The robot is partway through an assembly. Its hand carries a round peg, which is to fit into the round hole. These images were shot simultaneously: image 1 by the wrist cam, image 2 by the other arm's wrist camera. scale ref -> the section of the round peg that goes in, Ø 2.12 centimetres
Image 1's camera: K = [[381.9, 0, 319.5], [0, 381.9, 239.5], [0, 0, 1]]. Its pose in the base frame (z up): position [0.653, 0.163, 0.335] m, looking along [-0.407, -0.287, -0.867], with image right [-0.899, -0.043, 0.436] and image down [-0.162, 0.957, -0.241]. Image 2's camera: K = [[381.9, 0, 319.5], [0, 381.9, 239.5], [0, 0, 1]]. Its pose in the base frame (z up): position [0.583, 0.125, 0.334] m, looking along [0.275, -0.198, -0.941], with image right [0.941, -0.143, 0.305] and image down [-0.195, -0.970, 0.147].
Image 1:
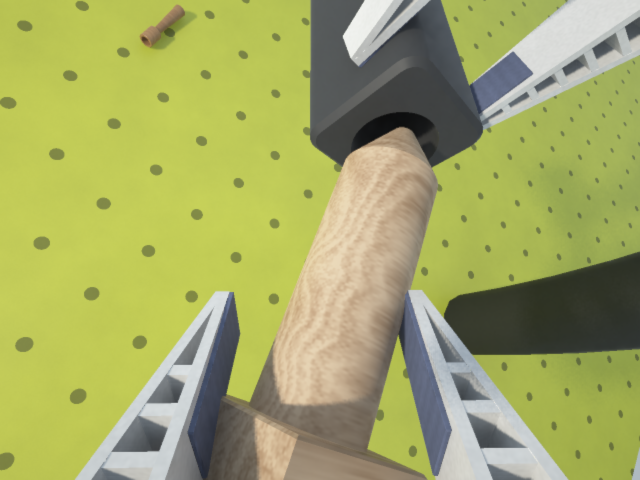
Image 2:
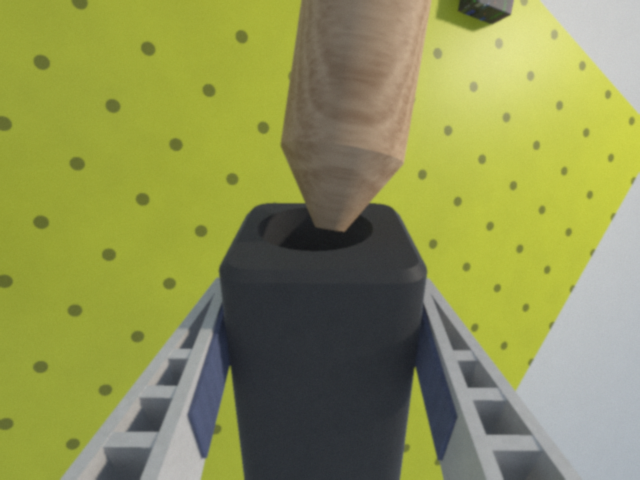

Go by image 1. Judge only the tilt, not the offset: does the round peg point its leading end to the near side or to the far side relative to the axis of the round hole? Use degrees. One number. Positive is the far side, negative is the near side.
-2

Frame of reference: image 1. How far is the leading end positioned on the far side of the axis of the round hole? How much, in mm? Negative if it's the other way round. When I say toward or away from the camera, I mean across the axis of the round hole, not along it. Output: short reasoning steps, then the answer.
Image 1: leading end at (403, 135), round hole at (394, 146)
Image 2: leading end at (330, 228), round hole at (315, 226)
Let g be the gap along the axis, d the offset away from image 1's camera, and s the offset to the right in image 1
s ≈ 2.6 mm
In image 1 it looks -2.2 mm out along the axis: 0.72 g + 0.7 d - 0.01 s = -2.2
In image 2 it looks 2.6 mm across the axis (right is positive): -0.87 d - 0.49 s = 2.6
Solving: g = 1.3 mm, d = -4.5 mm
Answer: -4.5

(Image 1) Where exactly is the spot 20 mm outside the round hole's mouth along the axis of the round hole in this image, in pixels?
(404, 213)

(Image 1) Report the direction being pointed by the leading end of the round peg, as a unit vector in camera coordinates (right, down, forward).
[0.34, -0.86, 0.38]

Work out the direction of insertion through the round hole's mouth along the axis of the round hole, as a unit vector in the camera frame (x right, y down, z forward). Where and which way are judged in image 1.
[-0.01, -0.85, 0.52]

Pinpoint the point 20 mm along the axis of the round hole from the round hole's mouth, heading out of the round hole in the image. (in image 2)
(314, 113)

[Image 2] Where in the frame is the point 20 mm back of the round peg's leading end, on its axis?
(348, 112)

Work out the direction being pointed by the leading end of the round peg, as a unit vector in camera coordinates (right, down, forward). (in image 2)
[-0.15, 0.99, 0.08]

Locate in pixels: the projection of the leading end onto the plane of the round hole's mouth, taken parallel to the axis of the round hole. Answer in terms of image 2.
(329, 235)

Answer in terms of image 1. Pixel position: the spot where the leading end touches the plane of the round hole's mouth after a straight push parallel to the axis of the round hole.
(403, 131)

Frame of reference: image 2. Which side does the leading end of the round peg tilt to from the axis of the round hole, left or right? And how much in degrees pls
9 deg left

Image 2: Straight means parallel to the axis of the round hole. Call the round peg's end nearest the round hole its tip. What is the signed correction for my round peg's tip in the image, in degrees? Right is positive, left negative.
9°
